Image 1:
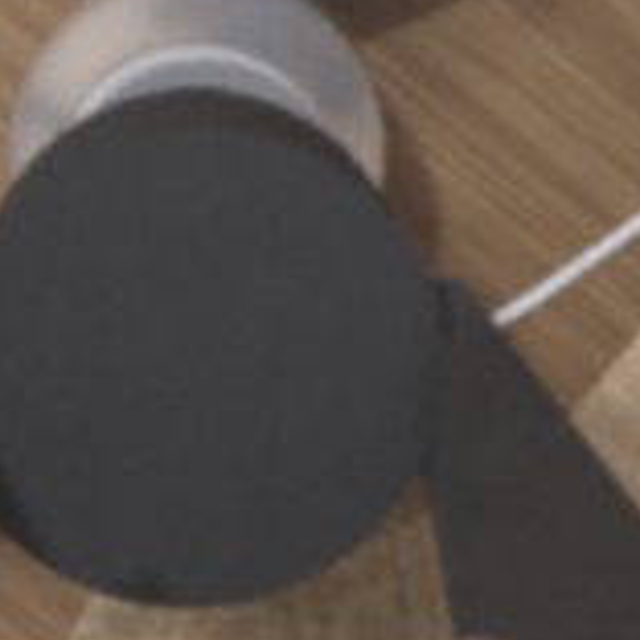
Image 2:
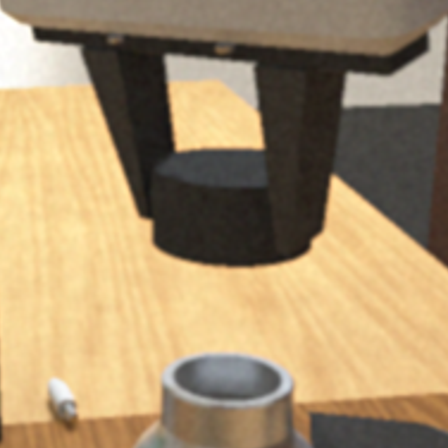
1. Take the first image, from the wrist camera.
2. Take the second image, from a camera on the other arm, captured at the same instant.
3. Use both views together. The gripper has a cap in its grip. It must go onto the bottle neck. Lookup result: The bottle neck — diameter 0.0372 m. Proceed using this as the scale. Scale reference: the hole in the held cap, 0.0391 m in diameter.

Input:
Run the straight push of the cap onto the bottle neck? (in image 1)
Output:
Yes. It's lined up and straight, so guide it straight on.
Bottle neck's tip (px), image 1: [198, 202]
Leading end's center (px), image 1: [194, 298]
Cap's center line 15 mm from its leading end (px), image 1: [196, 350]
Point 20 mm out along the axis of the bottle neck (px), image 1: [197, 244]
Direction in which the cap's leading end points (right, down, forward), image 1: [-0.10, -0.16, 0.98]
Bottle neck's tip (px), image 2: [227, 377]
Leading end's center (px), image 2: [230, 241]
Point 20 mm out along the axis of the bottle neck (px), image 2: [229, 310]
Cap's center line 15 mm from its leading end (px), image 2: [232, 187]
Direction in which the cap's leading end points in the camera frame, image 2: [0.02, 0.95, 0.32]
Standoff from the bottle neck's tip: 40 mm
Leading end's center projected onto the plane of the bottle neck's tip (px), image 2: [226, 377]
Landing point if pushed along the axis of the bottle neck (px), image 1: [196, 203]
